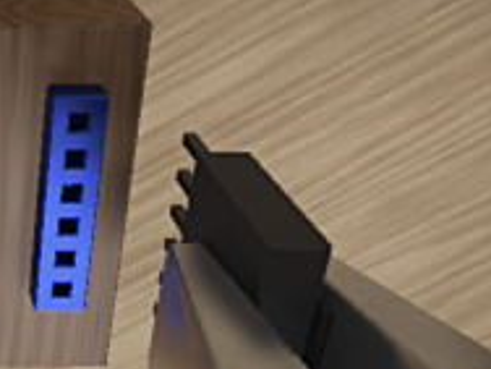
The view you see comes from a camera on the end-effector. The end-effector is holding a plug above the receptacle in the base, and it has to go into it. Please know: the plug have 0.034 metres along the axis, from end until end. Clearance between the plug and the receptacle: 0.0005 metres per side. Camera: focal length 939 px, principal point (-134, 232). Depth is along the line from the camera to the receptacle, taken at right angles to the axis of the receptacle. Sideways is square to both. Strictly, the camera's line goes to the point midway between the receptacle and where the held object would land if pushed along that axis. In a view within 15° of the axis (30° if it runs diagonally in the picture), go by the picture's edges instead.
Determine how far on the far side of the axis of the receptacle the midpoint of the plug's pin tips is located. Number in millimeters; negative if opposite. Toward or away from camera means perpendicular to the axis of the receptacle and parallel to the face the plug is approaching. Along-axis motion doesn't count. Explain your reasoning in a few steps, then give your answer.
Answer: Leading end at (173, 226), receptacle at (70, 210)
Gap along the axis ≈ 4.2 mm
Pushed straight in, it lands at (164, 212)
Its miss has a component of 42.3 px farther from the camera
Scale that way ≈ 6.33 px/mm
Offset = 42.3 / 6.33 = 6.7 mm
Answer: 6.7
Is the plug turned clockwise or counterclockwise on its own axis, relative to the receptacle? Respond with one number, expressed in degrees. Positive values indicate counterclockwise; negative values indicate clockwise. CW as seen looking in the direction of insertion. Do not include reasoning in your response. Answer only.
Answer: -1
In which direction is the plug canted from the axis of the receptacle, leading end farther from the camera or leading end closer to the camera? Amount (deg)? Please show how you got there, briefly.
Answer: If it were straight, the plug would be seen about 33° from end-on
It's seen about 33° from end-on
Its tail end leans 33 - 33 = 0°
Answer: 0°
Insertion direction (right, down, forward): [0.00, -0.48, 0.88]
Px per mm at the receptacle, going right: 7.5
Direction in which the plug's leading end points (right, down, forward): [0.00, -0.48, 0.88]
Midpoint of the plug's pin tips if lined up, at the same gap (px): (76, 225)
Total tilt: 0°
